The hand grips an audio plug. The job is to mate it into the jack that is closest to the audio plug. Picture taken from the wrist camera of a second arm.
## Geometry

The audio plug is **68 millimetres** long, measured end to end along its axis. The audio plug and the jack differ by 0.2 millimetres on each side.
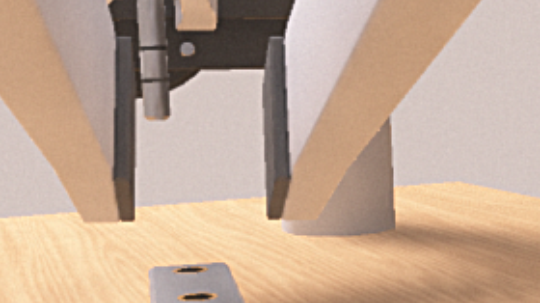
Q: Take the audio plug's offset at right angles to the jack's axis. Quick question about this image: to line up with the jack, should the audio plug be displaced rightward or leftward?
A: It should be displaced rightward.
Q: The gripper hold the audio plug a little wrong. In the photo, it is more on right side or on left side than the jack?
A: Left side
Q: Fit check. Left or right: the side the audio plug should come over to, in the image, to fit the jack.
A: Right
